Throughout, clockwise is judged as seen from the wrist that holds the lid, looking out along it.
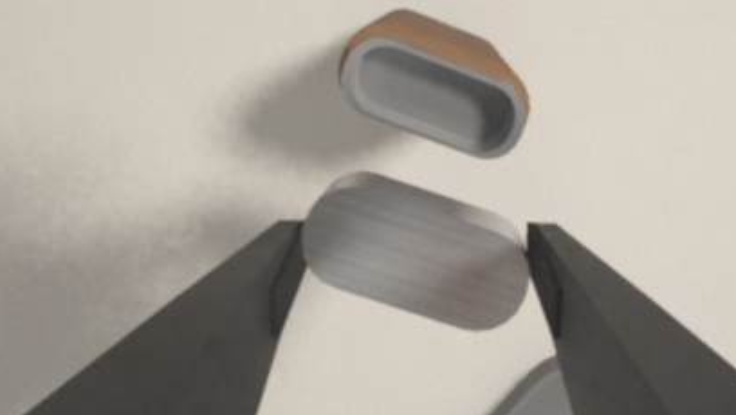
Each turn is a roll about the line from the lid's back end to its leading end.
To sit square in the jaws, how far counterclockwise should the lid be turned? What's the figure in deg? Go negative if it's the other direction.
17
